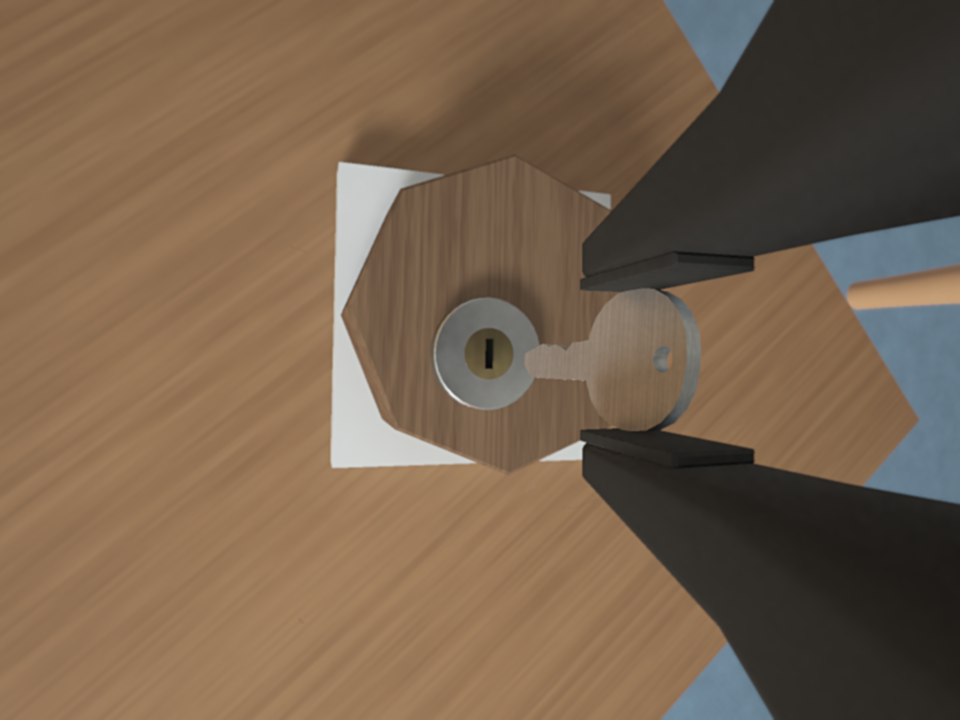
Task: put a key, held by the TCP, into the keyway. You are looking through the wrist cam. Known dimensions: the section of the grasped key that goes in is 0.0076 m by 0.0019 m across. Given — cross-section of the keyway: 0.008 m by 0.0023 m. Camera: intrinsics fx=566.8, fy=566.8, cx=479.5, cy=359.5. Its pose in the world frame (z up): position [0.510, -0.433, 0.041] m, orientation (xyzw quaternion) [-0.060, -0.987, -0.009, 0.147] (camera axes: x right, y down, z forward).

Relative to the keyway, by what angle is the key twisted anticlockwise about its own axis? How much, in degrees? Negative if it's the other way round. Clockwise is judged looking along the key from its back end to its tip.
-2.8
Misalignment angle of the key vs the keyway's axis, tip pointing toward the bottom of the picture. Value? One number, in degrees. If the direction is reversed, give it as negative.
-0.4
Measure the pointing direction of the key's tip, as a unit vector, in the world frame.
[0.18, -0.03, -0.98]
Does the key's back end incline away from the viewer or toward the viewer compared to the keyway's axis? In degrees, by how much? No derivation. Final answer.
Away, 10.6°
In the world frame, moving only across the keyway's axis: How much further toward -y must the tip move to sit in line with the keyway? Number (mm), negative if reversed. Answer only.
2
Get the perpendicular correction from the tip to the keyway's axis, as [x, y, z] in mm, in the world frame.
[-0.3, -1.5, 0.0]
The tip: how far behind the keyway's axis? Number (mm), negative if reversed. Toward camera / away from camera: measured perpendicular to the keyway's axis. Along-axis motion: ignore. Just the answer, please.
0
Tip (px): [528, 359]
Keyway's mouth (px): [489, 353]
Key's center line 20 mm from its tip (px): [586, 359]
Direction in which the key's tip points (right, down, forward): [-0.46, 0.00, 0.89]
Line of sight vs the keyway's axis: 17.8°
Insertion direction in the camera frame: [-0.29, 0.00, 0.96]
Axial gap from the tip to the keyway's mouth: 28 mm
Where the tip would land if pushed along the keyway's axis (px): [488, 359]
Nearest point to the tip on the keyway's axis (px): [528, 352]
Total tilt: 10.6°
